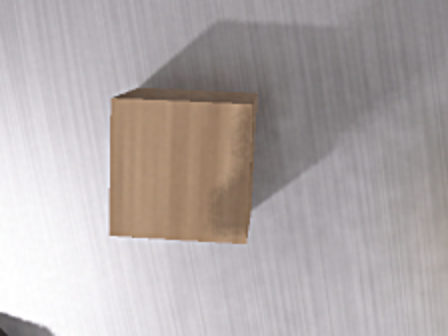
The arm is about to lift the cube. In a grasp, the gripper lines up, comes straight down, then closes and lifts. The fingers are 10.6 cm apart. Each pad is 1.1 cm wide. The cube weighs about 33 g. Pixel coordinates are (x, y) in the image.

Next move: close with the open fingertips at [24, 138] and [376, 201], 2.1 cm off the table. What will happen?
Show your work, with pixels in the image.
Way in: clear.
The fingers overlap it by 1.7 cm from their tips.
Width at the pads: 3.8 cm
Once gripped, the pads press on it about 5° from head-on.
Weight: about 33 g
Center of mass: [187, 159], 0.2 cm horizontally from the middle of where it's gripped
The pads can hold that.
Answer: It's held firmly, and lifts cleanly.
